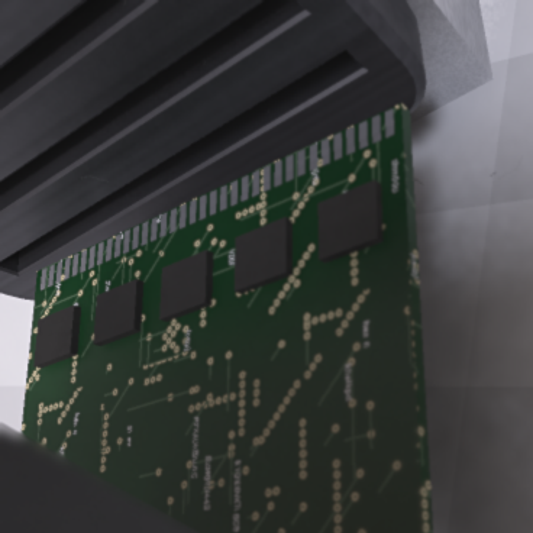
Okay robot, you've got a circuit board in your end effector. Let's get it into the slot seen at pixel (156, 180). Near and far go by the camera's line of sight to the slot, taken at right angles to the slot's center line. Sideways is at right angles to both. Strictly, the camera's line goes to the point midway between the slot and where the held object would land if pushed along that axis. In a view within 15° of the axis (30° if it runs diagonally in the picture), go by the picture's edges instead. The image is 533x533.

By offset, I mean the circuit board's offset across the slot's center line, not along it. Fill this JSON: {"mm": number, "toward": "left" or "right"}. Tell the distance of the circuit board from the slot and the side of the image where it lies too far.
{"mm": 5.0, "toward": "right"}
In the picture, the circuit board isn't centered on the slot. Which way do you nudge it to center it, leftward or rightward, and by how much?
Leftward, 5.0 mm
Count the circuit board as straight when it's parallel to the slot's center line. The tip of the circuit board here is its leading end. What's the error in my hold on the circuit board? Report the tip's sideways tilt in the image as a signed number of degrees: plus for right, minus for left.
3°
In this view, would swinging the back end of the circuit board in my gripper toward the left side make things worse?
Yes
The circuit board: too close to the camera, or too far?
Too close
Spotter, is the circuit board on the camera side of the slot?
Yes
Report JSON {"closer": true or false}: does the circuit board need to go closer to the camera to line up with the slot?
{"closer": false}
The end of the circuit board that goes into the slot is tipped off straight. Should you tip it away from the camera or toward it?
away
